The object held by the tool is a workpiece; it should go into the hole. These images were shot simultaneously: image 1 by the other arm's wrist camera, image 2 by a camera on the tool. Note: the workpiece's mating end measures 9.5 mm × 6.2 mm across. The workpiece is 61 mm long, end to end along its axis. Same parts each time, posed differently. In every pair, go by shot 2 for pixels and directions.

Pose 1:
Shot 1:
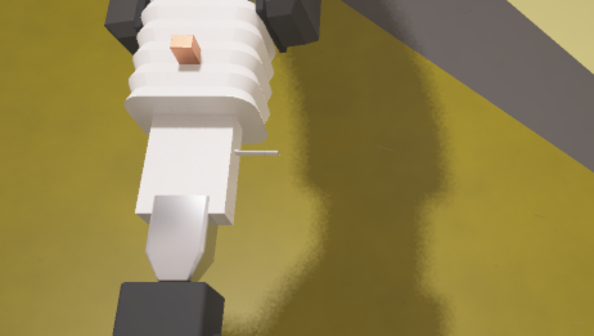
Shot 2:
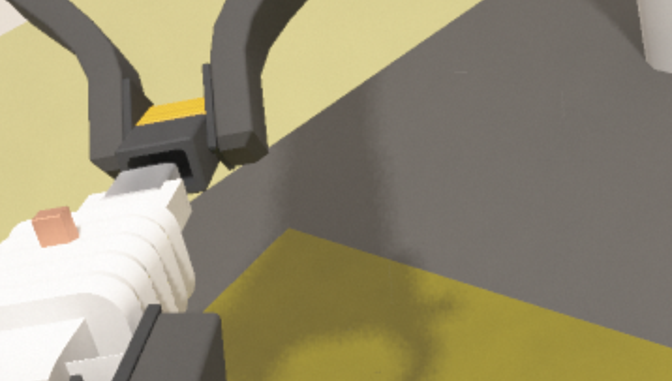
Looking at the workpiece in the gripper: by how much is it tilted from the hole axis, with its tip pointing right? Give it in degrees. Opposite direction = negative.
0

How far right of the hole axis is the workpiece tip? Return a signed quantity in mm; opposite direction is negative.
0.0

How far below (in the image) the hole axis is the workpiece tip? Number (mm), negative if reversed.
0.0

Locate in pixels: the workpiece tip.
(159, 174)

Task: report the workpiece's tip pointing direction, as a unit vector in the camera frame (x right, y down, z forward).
[0.01, -0.40, 0.91]

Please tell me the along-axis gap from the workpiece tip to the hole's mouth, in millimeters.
1.2 mm

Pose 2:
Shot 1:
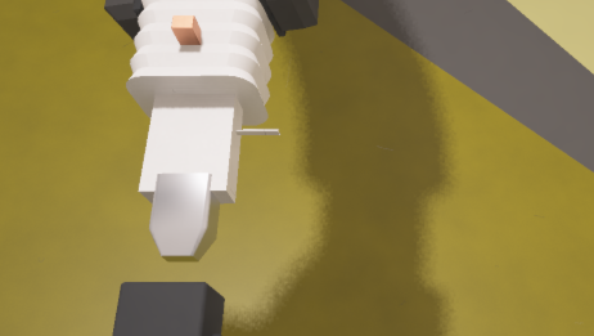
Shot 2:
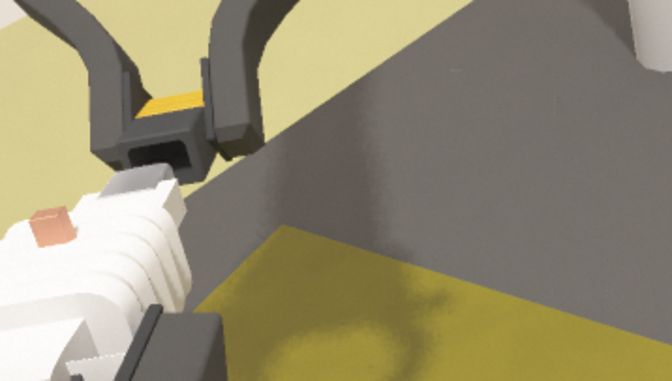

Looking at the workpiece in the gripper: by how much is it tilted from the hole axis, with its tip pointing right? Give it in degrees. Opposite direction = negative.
0

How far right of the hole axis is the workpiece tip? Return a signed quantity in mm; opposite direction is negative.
0.0

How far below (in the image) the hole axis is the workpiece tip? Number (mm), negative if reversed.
+0.1

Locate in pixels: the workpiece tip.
(152, 174)

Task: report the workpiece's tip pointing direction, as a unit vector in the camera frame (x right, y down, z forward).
[0.00, -0.40, 0.92]

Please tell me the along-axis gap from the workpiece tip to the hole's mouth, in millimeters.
5.2 mm
